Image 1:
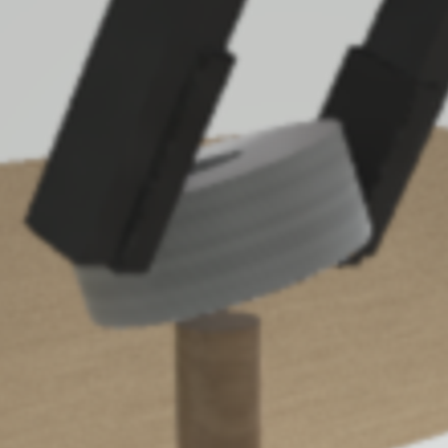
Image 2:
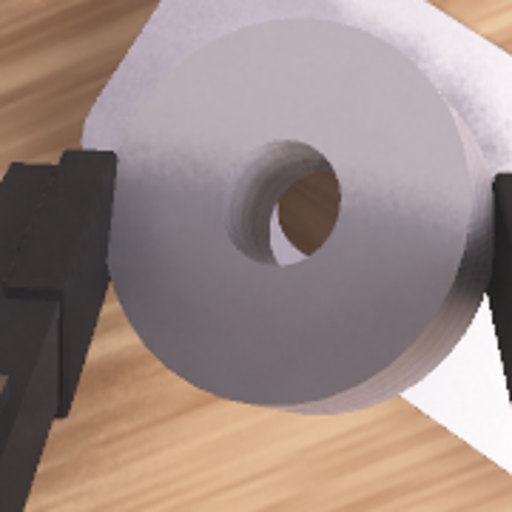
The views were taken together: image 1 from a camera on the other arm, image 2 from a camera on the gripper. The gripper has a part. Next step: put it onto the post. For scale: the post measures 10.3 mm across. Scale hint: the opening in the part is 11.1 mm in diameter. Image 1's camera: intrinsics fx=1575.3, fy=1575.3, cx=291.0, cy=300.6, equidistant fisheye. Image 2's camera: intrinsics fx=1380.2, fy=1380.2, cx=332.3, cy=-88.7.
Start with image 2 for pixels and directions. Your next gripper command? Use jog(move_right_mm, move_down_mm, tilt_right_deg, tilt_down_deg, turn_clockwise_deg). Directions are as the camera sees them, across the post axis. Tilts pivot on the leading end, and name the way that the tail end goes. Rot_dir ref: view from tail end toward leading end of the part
jog(-0.5, -1.6, 9, 14, 0)
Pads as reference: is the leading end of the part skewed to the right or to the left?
Right
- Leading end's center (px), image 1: (230, 274)
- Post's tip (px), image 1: (217, 320)
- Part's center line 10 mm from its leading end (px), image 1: (204, 192)
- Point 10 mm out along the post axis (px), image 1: (217, 236)
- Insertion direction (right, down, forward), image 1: [0.00, 0.97, 0.23]
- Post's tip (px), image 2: (327, 208)
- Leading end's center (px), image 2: (323, 228)
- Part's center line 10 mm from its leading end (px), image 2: (291, 208)
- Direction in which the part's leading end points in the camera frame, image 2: [0.29, 0.38, 0.88]
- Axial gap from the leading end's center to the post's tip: 6 mm
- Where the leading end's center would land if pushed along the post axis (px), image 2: (331, 224)
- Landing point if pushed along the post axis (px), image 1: (231, 321)
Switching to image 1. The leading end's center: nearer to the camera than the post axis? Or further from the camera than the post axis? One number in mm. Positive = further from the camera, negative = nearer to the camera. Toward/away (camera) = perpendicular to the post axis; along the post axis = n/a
-1
